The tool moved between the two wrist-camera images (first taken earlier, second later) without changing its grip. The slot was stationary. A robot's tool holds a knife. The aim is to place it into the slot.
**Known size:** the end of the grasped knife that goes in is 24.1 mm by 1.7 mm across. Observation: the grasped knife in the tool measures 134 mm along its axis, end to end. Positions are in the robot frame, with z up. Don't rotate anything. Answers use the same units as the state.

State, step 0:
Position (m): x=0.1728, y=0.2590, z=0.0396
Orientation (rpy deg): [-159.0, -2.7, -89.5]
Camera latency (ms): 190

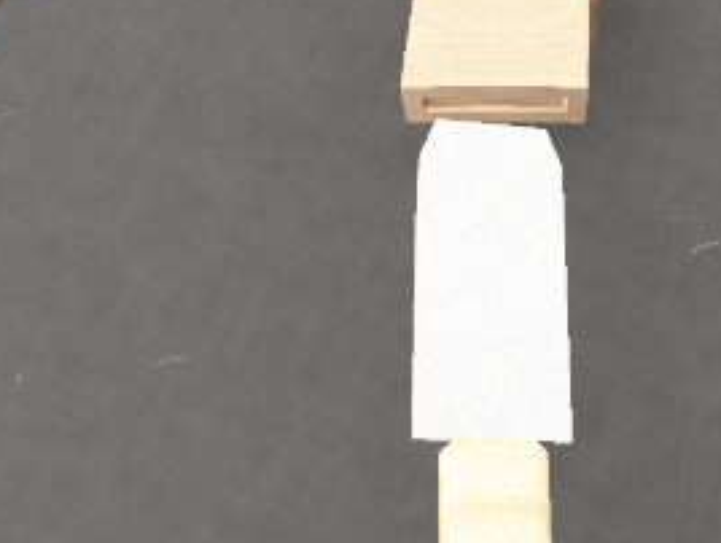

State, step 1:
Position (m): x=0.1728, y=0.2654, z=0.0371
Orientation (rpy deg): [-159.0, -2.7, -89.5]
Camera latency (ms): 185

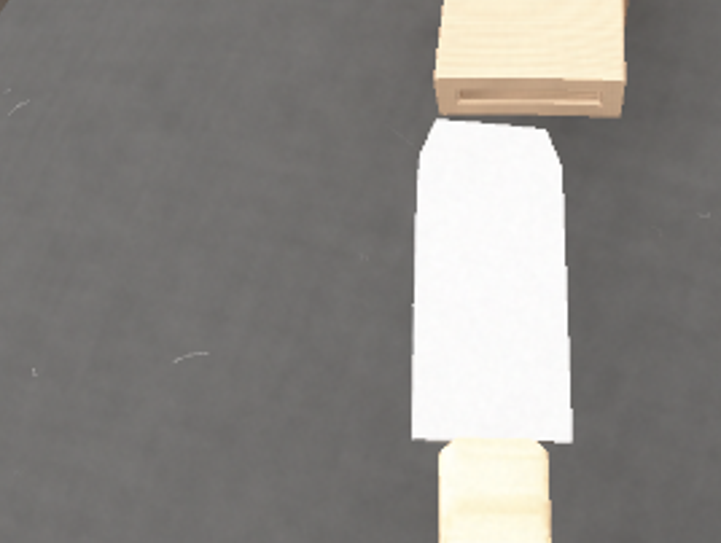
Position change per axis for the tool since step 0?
x=0.0000, y=0.0064, z=-0.0025
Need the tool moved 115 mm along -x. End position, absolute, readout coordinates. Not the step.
x=0.0578, y=0.2654, z=0.0371
